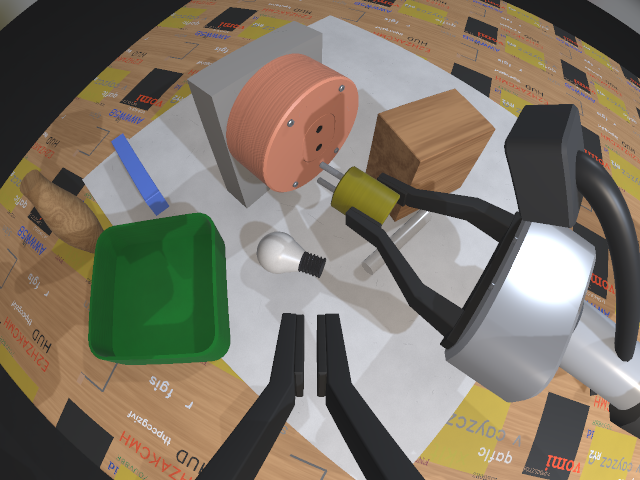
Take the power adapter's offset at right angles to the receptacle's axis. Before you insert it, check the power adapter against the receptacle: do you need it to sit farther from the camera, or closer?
Farther

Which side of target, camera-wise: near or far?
Near.

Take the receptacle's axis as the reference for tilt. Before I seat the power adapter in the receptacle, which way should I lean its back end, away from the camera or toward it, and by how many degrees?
Toward the camera, by 9 degrees.

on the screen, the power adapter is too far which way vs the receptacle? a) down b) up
a

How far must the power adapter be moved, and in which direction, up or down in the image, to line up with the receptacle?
18.4 mm up

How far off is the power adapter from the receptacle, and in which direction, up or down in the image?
18.4 mm down

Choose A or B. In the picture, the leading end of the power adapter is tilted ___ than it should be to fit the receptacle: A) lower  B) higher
A

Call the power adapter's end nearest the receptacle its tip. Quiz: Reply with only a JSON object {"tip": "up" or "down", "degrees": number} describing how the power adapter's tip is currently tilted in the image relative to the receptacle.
{"tip": "down", "degrees": 5}
